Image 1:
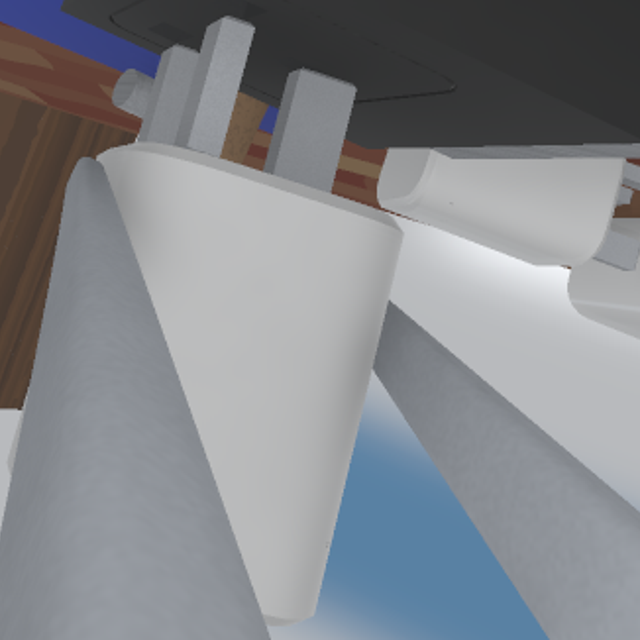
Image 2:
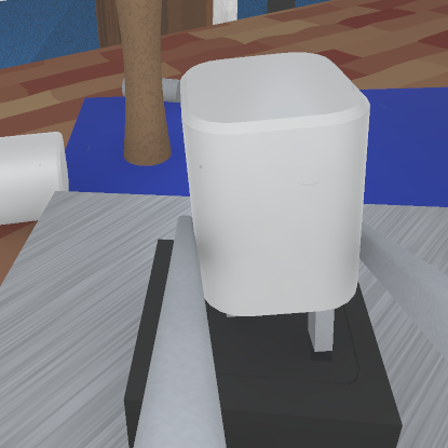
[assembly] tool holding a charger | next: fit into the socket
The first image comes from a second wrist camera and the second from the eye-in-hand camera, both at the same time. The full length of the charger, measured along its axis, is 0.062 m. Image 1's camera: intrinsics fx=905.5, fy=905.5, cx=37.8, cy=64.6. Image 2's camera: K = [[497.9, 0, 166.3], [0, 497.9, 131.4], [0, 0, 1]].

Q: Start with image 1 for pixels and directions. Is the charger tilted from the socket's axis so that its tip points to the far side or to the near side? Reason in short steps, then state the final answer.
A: If it were straight, the charger would be seen about 74° from end-on
It's seen about 76° from end-on
Its back end leans 76 - 74 = 2° to the far side, so its tip points to the near side
Answer: near side
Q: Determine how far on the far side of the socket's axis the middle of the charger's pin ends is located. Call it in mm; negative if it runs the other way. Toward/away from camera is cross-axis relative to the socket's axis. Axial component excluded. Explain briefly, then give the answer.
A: Image 1: tip at [271, 60], socket at [262, 49]
Image 2: tip at [270, 309], socket at [275, 309]
Let g be the gap along the axis, d the offset away from image 1's camera, and s the offset to the right in image 1
s ≈ 1.5 mm
In image 1 it looks 0.9 mm out along the axis: 0.96 g + 0.28 d = 0.9
In image 2 it looks -1.1 mm across the axis (right is positive): -0.52 d - 0.86 s = -1.1
Solving: g = 1.0 mm, d = -0.4 mm
Answer: -0.4
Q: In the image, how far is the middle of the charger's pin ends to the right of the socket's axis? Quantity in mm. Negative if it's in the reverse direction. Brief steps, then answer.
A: Tip at [271, 60], socket at [262, 49]
Gap along the axis ≈ 1.0 mm
Pushed straight in, it lands at [273, 52]
Its miss has a component of 11.7 px right
Scale that way ≈ 7.67 px/mm
Offset = 11.7 / 7.67 = 1.5 mm
Answer: 1.5
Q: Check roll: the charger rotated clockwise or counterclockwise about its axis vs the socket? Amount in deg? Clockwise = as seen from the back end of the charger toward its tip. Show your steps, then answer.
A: Across its tip, its midline runs from [190, 33] to [350, 86]
Matched to the socket, that would run from [193, 31] to [346, 87]
So it's rolled about 6° counterclockwise
Answer: counterclockwise, 6°
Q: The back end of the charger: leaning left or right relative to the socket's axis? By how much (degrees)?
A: right, 4°
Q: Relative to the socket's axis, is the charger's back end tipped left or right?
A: right
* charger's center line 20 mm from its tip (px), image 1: [232, 205]
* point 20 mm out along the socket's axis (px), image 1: [212, 189]
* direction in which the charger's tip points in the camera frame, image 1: [0.29, -0.94, 0.16]
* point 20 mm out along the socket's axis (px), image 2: [280, 248]
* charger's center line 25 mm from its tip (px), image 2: [268, 230]
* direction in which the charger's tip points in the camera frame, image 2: [0.11, 0.89, 0.43]
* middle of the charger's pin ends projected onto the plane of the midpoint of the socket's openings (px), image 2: [270, 312]
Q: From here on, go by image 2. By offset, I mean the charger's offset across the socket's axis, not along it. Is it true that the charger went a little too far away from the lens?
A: No
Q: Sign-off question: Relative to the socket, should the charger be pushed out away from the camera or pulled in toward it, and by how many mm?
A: Out away from the camera, 1.1 mm
